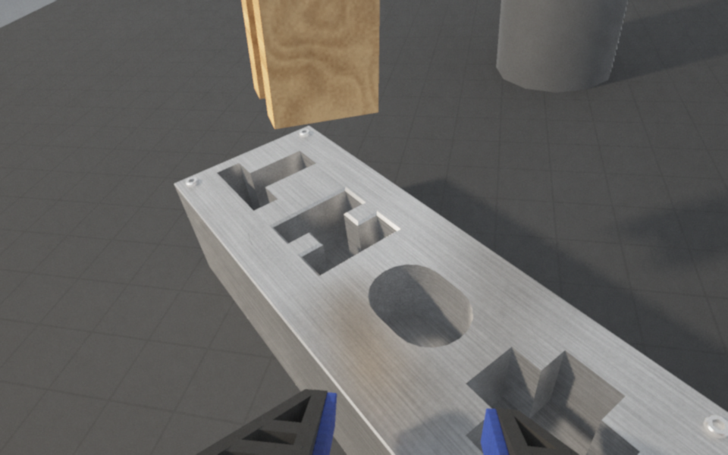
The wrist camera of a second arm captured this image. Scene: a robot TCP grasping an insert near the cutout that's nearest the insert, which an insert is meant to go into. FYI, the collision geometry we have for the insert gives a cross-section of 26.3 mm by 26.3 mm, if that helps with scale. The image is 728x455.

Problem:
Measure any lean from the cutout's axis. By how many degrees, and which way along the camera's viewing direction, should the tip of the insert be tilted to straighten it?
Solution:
2° away from the camera
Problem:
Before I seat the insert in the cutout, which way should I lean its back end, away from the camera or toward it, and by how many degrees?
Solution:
Toward the camera, by 2 degrees.
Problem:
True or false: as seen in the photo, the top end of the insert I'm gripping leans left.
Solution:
False
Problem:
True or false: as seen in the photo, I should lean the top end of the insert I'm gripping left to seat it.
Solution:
True
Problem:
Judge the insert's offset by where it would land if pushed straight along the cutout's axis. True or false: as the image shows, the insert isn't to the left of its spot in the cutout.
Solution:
True
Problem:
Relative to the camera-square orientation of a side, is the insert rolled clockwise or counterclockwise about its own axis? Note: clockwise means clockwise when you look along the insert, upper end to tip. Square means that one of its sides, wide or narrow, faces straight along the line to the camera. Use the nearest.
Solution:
counterclockwise
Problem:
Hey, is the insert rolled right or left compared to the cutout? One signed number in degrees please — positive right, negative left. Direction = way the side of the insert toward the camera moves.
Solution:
-16
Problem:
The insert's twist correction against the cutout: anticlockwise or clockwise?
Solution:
The twist correction is anticlockwise.
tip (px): [313, 99]
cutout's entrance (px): [333, 227]
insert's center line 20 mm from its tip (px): [307, 20]
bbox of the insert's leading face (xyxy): [257, 76, 375, 127]
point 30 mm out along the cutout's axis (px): [319, 147]
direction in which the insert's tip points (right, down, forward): [0.00, 0.78, 0.62]
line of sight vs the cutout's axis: 50 deg
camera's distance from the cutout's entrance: 16.0 cm
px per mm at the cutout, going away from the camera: 2.0
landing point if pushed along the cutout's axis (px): [335, 225]
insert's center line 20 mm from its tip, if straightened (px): [299, 22]
